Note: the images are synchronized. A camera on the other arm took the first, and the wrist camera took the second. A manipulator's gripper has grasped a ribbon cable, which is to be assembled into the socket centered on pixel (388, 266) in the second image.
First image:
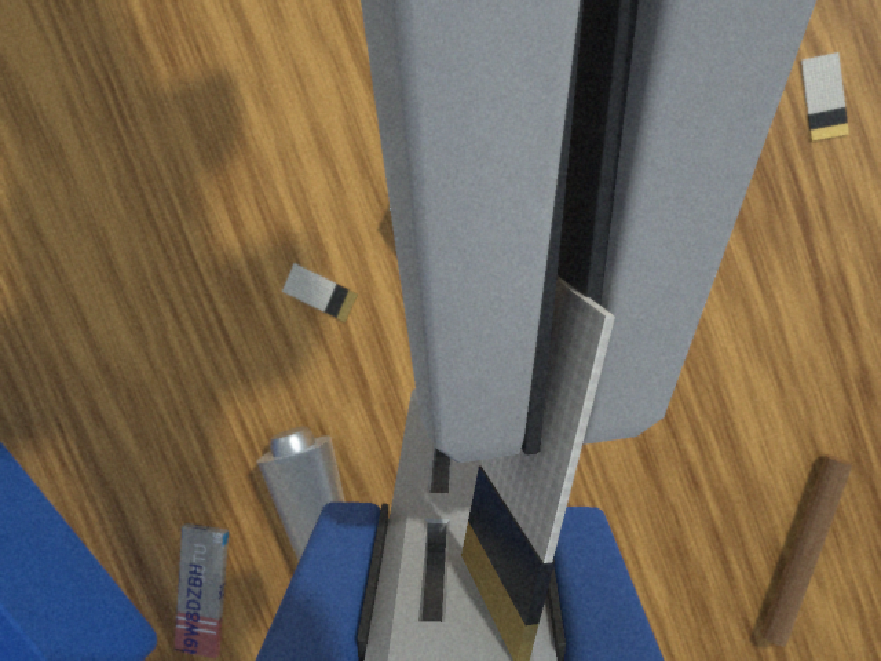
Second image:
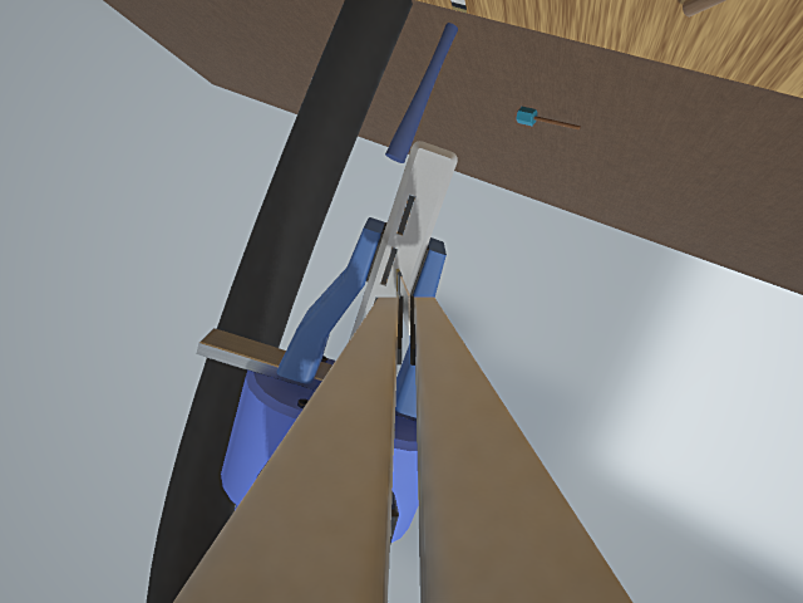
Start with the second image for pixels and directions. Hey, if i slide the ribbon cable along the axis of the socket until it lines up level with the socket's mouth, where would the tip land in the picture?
(398, 285)
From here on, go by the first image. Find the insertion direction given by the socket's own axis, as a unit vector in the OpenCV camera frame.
[-0.01, 0.93, 0.36]
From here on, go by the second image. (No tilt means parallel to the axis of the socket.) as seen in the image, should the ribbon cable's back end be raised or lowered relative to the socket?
it should be raised.
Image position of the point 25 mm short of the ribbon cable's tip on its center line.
(407, 310)
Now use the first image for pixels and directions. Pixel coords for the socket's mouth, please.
(434, 565)
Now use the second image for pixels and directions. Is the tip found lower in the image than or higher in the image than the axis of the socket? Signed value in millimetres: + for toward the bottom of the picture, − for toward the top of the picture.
7
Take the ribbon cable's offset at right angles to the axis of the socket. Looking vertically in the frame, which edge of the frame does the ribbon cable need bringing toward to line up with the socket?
The top edge
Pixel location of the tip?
(398, 285)
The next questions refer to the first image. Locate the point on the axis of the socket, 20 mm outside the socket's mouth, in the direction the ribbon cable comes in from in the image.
(433, 374)
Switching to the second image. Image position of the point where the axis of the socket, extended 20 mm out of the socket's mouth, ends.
(386, 280)
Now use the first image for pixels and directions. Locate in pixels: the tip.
(492, 604)
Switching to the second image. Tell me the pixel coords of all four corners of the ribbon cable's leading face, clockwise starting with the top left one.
(395, 268), (399, 268), (400, 302), (397, 303)
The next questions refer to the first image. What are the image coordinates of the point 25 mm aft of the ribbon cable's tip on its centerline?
(550, 343)
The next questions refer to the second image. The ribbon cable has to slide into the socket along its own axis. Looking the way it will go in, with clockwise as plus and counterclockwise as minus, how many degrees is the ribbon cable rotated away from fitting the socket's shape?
-20°
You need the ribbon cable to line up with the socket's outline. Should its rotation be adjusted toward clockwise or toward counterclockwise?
It should be adjusted toward clockwise.
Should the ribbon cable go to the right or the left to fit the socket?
It should go to the left.
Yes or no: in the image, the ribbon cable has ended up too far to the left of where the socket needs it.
No
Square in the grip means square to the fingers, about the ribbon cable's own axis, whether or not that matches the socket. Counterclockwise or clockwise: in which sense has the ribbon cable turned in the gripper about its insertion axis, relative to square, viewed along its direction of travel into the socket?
Counterclockwise
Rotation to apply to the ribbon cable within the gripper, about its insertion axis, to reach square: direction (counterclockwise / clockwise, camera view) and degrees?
clockwise, 2°
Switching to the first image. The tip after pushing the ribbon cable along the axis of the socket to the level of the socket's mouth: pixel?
(492, 609)
